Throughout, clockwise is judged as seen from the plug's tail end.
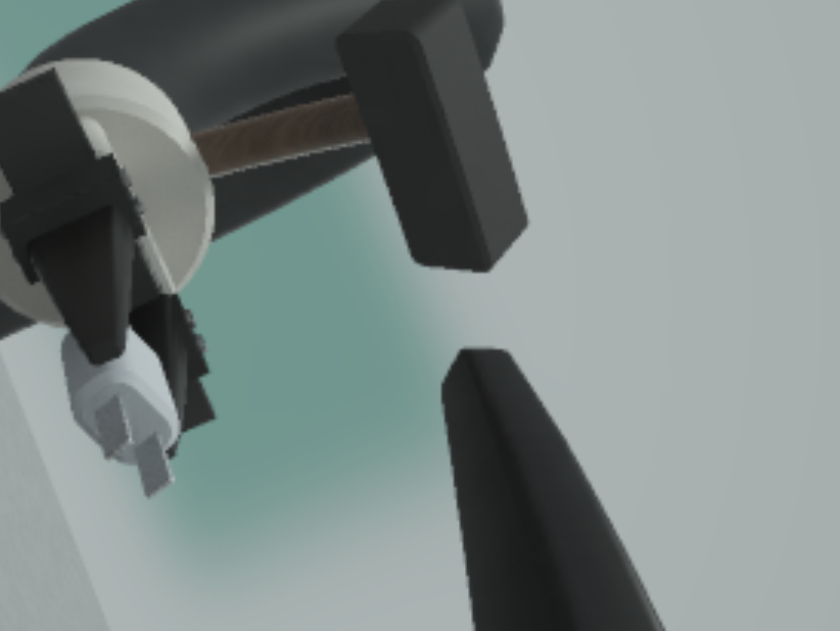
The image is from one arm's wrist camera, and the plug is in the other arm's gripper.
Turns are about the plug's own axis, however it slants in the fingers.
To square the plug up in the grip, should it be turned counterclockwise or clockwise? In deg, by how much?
counterclockwise, 17.3°
